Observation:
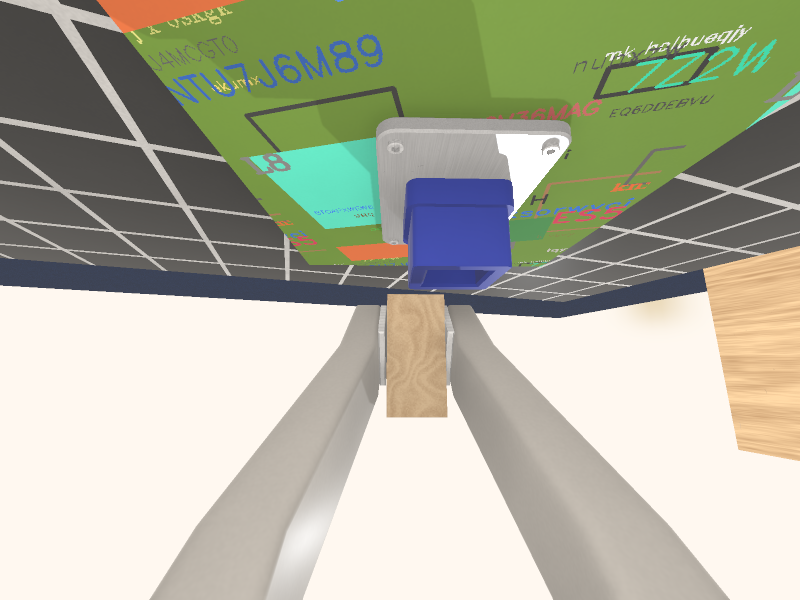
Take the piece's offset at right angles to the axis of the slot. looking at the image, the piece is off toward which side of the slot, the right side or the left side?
the left side

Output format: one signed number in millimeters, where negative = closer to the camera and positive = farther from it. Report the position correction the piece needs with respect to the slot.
-4
